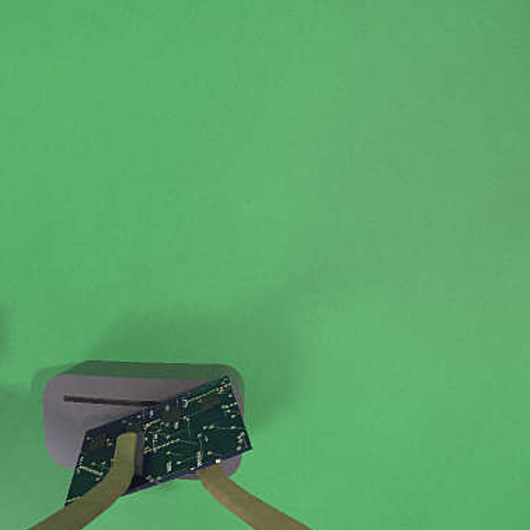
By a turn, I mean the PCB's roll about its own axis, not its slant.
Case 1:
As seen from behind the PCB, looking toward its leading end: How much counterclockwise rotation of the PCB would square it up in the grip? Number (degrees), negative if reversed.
-22.8
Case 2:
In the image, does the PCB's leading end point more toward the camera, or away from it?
Away
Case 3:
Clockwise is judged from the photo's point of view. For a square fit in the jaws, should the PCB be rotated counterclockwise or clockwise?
Clockwise
